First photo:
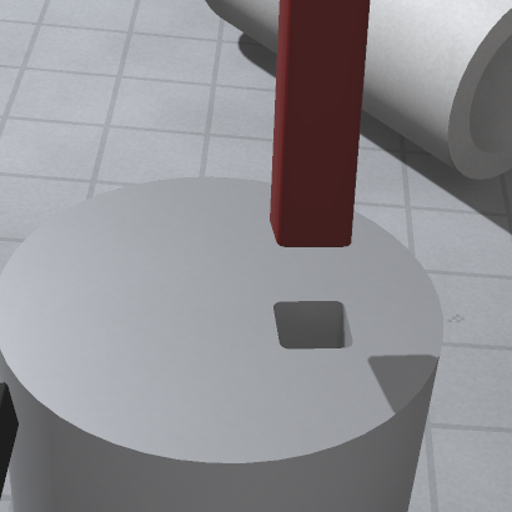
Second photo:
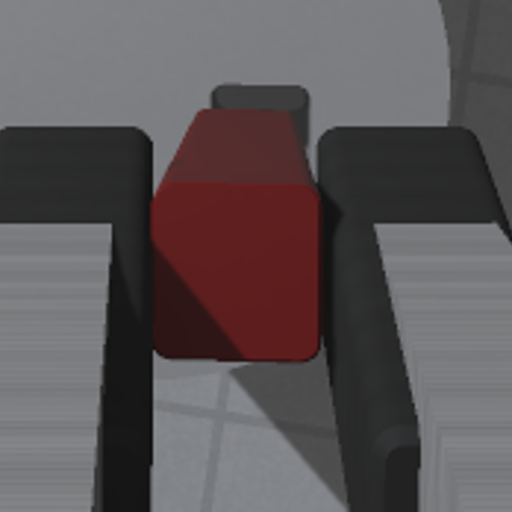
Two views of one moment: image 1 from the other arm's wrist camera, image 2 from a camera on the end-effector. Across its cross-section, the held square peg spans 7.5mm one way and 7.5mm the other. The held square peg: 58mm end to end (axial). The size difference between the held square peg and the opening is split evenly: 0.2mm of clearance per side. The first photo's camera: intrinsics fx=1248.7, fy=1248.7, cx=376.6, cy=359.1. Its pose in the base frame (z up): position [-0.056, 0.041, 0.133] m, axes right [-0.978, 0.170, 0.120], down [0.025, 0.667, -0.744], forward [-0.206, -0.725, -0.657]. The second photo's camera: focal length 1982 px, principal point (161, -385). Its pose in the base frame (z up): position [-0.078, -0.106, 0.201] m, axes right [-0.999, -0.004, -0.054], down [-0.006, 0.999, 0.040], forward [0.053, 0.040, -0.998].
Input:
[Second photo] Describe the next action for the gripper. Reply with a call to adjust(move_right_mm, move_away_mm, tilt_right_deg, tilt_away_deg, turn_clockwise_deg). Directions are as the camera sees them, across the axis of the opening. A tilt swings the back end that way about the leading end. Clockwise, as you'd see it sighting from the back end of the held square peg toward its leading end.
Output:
adjust(1.1, 1.3, 0, 13, 0)
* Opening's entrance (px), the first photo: (312, 324)
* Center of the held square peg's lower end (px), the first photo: (309, 232)
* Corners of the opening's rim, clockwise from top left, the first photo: (272, 301), (343, 300), (354, 347), (280, 349)
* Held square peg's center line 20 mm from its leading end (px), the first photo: (321, 35)
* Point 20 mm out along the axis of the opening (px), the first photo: (330, 165)
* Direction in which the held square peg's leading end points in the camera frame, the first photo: [-0.08, 0.88, 0.47]
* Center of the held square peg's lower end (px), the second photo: (244, 162)
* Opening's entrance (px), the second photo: (260, 134)
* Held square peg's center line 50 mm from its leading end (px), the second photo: (238, 248)
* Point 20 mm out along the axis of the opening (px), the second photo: (259, 222)
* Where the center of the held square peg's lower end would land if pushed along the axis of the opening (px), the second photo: (246, 117)
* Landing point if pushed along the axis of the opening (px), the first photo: (301, 316)
